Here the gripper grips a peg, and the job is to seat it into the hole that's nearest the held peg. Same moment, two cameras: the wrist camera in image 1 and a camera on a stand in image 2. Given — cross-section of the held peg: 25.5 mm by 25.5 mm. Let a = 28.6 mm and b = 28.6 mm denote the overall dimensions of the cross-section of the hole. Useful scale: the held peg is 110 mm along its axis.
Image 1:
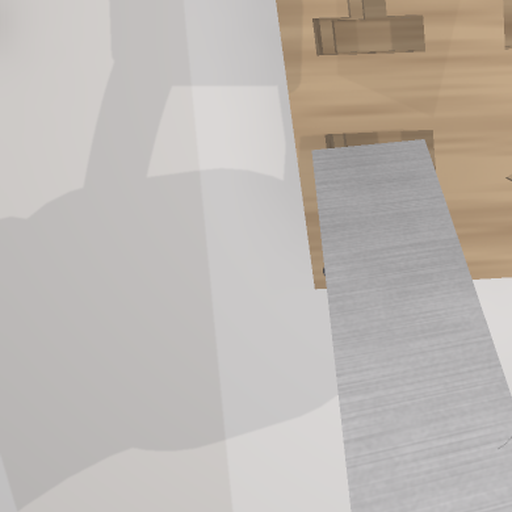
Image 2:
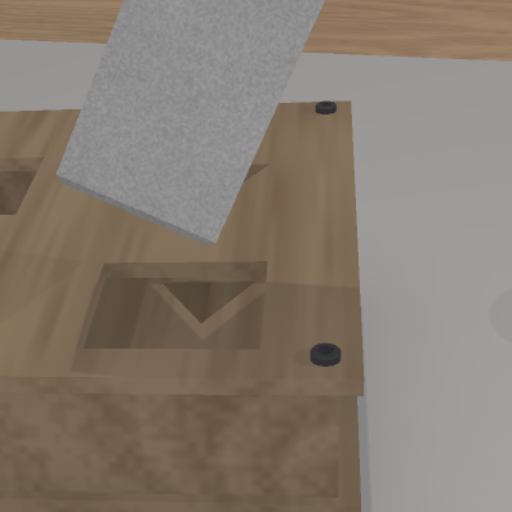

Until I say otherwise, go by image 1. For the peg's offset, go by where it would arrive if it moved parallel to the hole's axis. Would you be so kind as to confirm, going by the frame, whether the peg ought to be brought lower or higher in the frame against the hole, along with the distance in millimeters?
Lower, 4 mm
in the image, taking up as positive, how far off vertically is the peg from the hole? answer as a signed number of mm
+4 mm
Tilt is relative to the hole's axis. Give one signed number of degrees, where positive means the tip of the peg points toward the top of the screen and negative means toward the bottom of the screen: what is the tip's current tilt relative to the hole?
25
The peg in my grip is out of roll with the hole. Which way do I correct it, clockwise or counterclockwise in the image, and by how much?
Counterclockwise, by 2°.
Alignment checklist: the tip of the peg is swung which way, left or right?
left
